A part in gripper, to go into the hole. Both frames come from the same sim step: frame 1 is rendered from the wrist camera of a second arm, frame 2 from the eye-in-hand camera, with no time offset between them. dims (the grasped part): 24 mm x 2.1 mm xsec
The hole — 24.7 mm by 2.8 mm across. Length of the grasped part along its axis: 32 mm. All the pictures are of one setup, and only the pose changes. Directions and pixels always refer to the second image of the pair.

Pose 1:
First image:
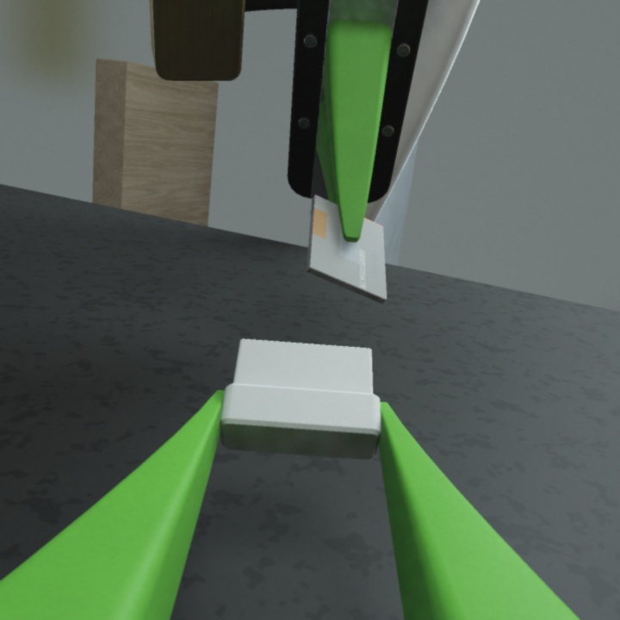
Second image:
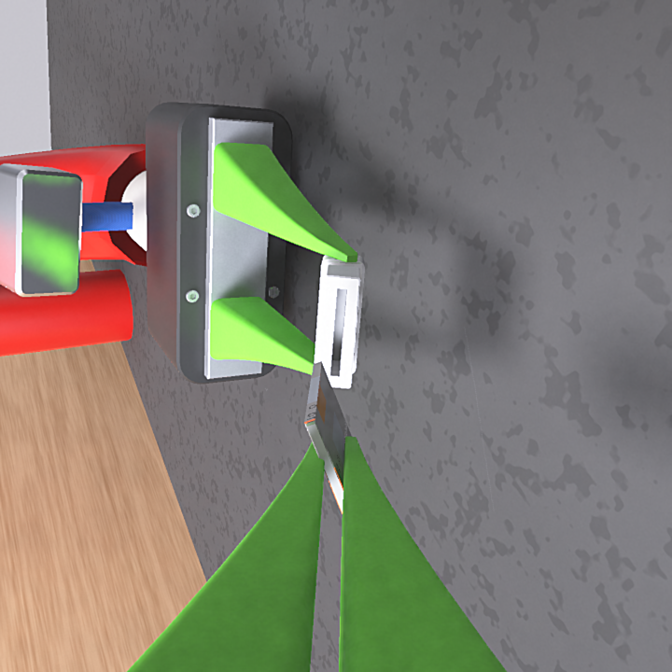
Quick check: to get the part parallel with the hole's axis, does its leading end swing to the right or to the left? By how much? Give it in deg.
Left, 0.1°
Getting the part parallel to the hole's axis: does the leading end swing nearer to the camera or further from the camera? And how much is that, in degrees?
Further, 0.1°
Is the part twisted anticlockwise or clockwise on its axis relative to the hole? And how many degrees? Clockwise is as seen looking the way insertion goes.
Anticlockwise, 24.7°
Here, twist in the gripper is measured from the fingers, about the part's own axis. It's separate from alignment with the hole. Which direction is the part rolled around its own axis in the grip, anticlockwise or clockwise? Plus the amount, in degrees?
Anticlockwise, 23.7°
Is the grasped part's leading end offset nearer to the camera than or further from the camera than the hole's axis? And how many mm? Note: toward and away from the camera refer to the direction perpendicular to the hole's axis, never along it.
Further, 10.2 mm
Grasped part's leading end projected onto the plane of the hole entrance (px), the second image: (337,369)
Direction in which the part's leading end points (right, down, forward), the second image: [0.02, -0.31, 0.95]
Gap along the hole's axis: 25.1 mm

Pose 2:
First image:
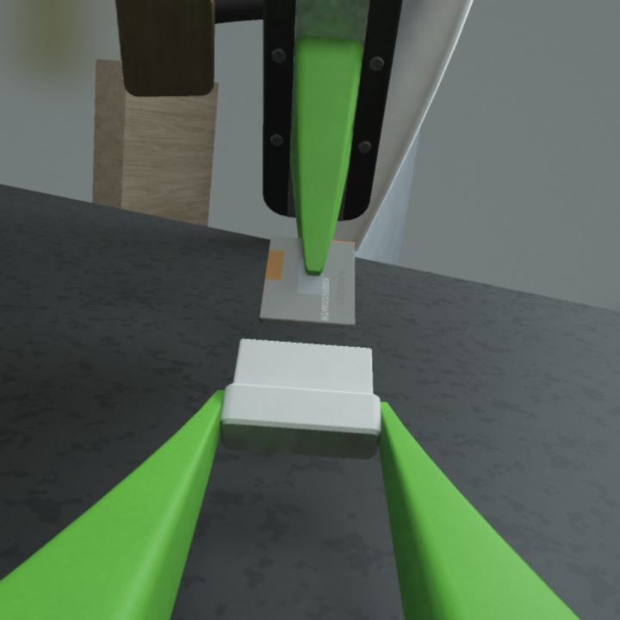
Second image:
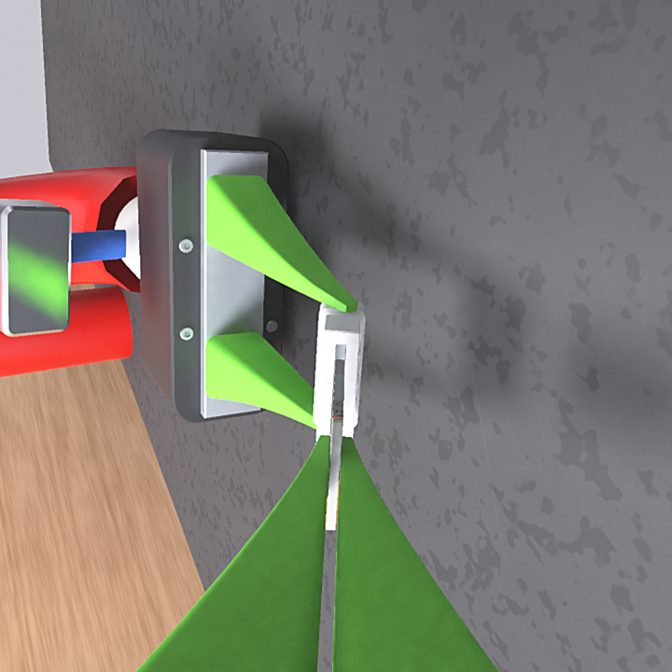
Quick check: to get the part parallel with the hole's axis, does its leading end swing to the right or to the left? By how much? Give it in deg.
0.0°
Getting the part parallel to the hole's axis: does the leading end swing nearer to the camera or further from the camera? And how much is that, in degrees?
0.0°
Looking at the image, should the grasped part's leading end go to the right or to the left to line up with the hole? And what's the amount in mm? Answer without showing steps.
0.0 mm
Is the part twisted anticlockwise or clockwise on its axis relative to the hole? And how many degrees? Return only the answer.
0.0°
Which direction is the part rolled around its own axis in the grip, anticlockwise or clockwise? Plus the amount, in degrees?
0.0°
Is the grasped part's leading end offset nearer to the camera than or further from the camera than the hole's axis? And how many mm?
0.0 mm
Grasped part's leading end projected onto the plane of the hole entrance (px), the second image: (337,390)
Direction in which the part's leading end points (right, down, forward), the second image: [0.02, -0.31, 0.95]
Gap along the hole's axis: 10.0 mm

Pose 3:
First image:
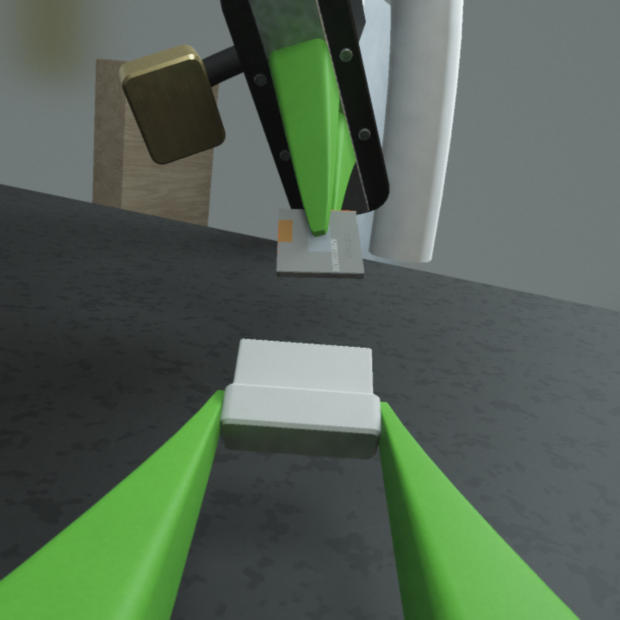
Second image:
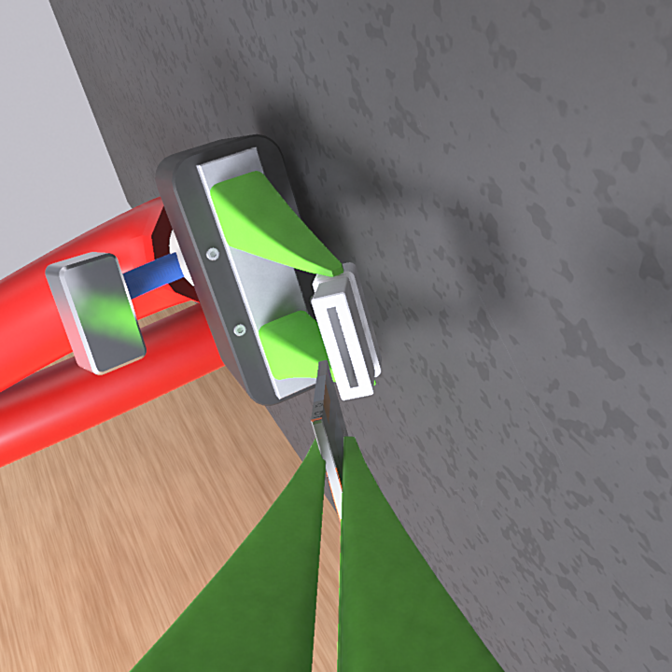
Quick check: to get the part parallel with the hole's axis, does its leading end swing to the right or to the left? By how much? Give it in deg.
Right, 3.7°
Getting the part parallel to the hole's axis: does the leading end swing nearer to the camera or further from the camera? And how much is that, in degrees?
Nearer, 5.7°
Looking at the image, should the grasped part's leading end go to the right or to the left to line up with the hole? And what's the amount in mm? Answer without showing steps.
Left, 1.5 mm
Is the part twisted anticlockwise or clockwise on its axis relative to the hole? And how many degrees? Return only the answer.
Clockwise, 1.0°
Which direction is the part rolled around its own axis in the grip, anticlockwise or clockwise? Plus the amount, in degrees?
Anticlockwise, 18.0°
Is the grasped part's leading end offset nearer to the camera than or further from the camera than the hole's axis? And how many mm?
Further, 2.3 mm
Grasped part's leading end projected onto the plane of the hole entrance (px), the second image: (346,357)
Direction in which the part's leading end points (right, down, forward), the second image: [0.02, -0.31, 0.95]
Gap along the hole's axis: 28.3 mm

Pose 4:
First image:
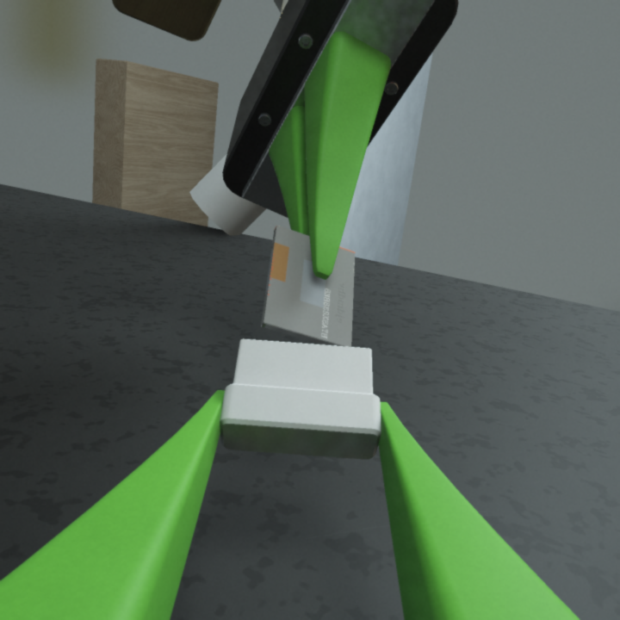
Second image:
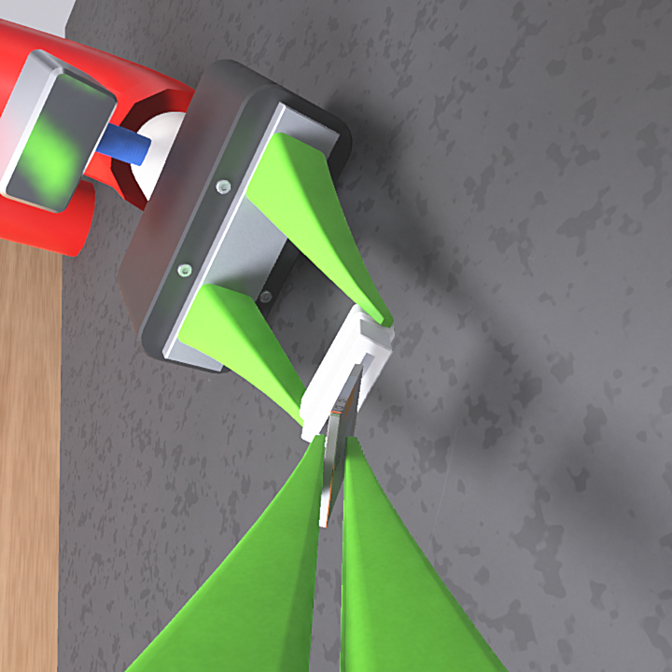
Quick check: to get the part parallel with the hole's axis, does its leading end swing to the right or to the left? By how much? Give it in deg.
Left, 8.8°
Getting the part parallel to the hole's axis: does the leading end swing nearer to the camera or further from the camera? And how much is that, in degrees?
Nearer, 3.7°
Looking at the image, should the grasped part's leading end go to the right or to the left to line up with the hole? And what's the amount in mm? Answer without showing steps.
Left, 1.6 mm
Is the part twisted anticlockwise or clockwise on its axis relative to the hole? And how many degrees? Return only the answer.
Anticlockwise, 21.1°
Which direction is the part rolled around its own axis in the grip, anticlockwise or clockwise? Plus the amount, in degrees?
Clockwise, 3.3°
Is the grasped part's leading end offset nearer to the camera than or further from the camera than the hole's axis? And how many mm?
Further, 1.1 mm
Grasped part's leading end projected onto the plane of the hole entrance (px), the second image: (352,399)
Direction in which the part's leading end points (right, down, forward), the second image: [0.17, -0.24, 0.95]
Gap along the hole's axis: 7.0 mm

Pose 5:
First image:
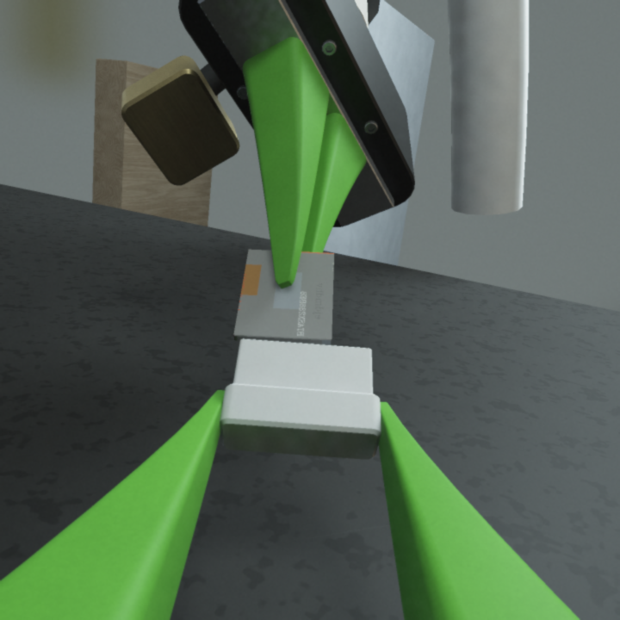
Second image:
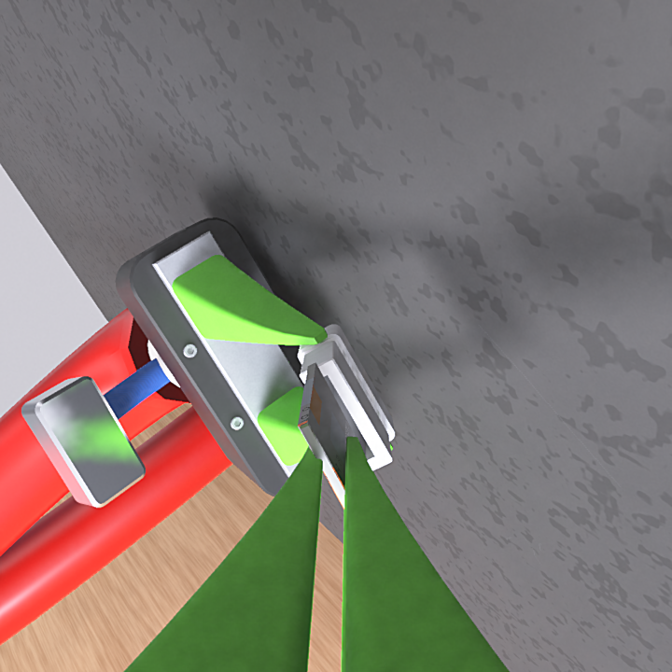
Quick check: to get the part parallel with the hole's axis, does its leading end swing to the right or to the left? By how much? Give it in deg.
0.0°
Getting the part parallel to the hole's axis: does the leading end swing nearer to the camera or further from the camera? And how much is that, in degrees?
0.0°
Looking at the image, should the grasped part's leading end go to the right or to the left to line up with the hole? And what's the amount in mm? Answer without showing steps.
Right, 3.0 mm
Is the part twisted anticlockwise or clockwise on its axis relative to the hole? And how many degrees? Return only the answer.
Clockwise, 2.4°
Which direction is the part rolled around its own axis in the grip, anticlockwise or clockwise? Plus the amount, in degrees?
Anticlockwise, 29.9°
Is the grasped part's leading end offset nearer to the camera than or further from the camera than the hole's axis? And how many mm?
Nearer, 4.9 mm
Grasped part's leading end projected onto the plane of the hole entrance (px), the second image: (335,400)
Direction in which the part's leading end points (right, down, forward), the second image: [0.02, -0.31, 0.95]
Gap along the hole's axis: 3.9 mm
